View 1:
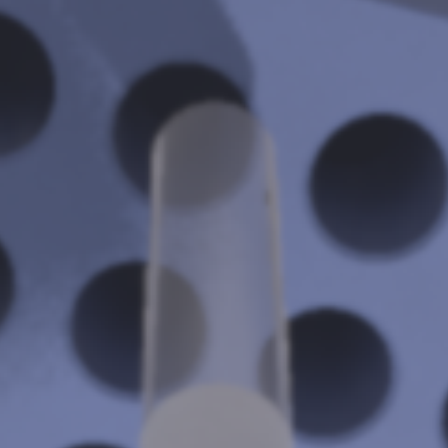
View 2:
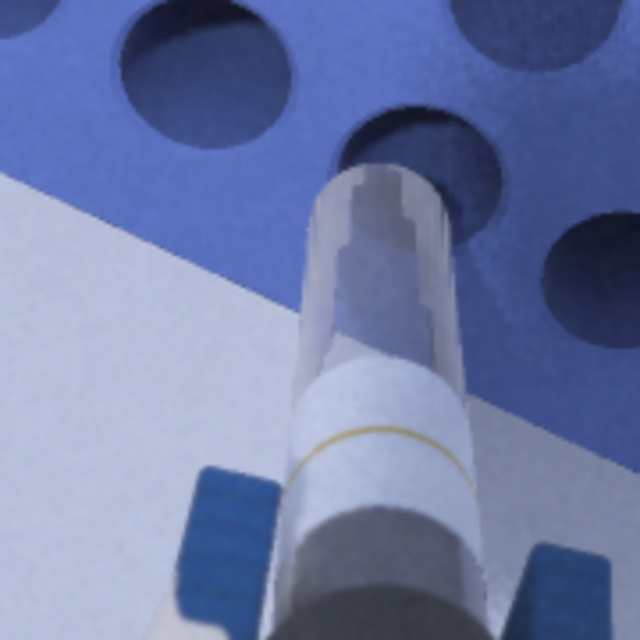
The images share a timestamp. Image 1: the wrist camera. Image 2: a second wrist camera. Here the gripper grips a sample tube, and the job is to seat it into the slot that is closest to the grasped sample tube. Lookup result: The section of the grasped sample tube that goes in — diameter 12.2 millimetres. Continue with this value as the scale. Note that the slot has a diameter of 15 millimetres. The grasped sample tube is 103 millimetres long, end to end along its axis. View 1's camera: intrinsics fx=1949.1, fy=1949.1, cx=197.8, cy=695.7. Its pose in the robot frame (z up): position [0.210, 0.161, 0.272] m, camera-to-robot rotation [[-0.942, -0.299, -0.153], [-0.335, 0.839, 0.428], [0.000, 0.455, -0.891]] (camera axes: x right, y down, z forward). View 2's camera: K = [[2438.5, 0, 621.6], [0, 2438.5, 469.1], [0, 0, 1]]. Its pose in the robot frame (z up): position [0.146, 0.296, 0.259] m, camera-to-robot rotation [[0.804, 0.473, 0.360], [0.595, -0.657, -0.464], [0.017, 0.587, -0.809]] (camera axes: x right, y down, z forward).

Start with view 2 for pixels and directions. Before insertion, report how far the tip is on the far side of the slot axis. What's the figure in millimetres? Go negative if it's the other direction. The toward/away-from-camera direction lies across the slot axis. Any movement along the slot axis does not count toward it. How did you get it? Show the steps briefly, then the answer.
Tip at [379, 228], slot at [419, 185]
Gap along the axis ≈ 9.3 mm
Pushed straight in, it lands at [385, 175]
Its miss has a component of 5.4 px nearer to the camera
Scale that way ≈ 9.74 px/mm
Offset = 5.4 / 9.74 = 0.6 mm
Answer: -0.6
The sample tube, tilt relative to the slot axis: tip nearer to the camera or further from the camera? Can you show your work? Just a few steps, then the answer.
If it were straight, the sample tube would be seen about 31° from end-on
It's seen about 16° from end-on
Its back end leans 31 - 16 = 15° nearer to the camera, so its tip points further from the camera
Answer: Further
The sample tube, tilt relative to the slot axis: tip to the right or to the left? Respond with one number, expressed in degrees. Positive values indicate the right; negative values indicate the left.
-2
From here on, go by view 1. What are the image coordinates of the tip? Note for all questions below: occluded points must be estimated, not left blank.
[214, 156]
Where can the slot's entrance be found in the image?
[183, 136]
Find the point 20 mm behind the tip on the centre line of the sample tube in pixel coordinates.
[215, 255]
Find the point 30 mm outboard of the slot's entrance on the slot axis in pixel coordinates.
[181, 202]
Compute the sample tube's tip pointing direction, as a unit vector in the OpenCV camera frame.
[0.00, -0.66, 0.75]
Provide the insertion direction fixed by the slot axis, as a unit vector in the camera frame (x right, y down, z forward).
[0.00, -0.45, 0.89]
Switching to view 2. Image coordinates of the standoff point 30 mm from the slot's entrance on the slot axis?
[400, 369]
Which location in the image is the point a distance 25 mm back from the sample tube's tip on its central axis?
[379, 319]
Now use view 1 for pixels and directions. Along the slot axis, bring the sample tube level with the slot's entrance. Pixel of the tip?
[213, 137]
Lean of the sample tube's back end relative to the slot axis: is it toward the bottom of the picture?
Yes
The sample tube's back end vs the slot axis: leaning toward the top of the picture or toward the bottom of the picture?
Down
